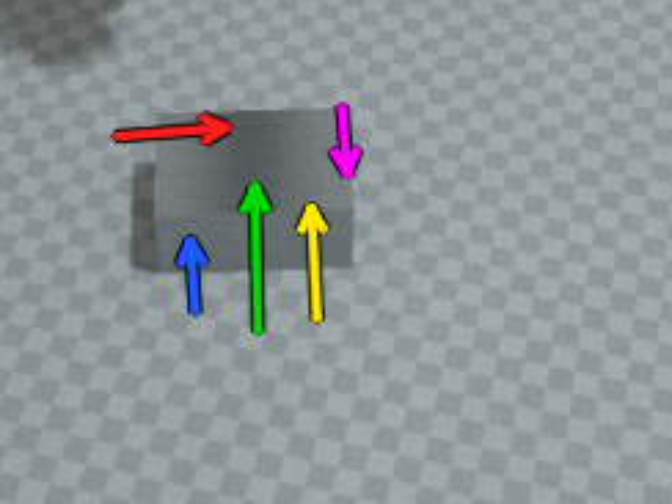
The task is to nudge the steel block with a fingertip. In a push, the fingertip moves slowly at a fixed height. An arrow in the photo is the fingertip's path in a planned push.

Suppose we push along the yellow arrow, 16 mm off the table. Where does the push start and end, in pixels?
From [317, 318] to [311, 207]

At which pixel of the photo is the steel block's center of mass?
[254, 190]

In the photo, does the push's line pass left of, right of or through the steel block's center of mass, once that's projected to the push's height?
Right of it

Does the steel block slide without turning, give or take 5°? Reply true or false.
false
